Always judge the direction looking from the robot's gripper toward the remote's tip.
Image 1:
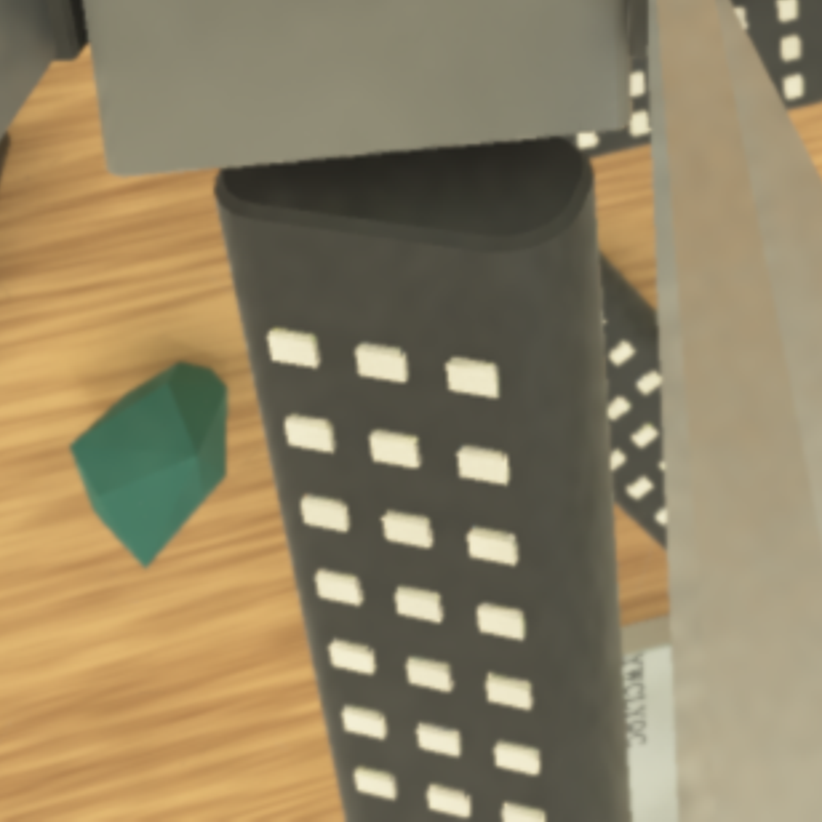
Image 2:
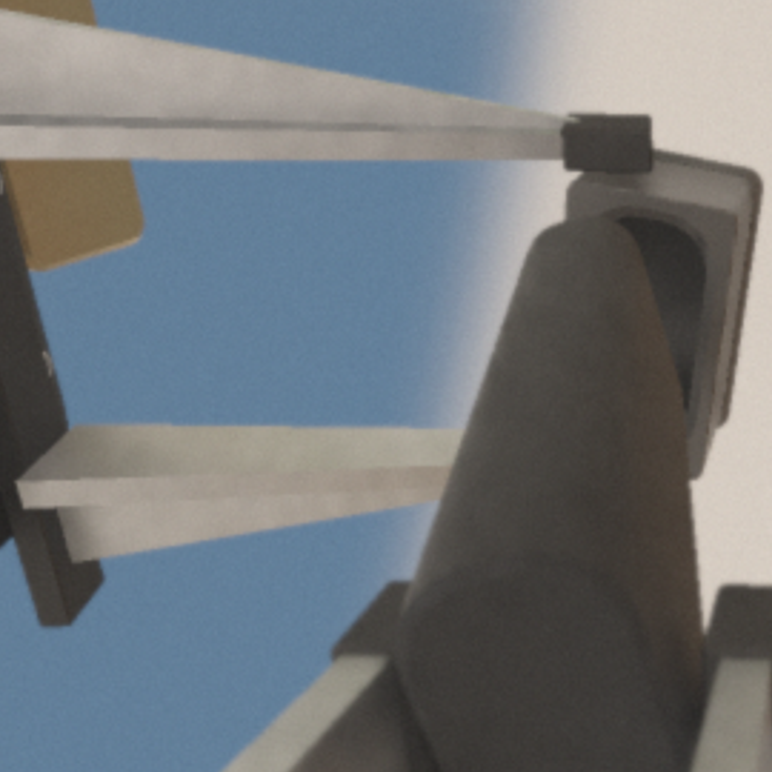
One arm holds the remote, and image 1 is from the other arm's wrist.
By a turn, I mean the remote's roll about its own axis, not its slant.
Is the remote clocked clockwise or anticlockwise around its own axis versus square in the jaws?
Anticlockwise
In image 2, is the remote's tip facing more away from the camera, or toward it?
Away
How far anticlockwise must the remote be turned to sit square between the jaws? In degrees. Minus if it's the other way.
-13
